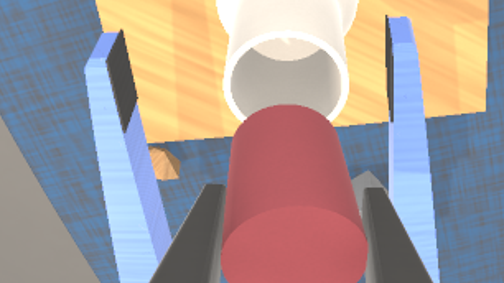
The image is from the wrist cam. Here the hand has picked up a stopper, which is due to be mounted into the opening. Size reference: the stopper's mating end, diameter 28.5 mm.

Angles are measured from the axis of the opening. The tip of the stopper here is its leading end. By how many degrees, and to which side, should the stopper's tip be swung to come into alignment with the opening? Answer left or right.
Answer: 3 degrees, right
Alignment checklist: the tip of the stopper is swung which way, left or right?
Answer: left
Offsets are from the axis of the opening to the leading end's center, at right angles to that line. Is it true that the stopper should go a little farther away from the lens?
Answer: No
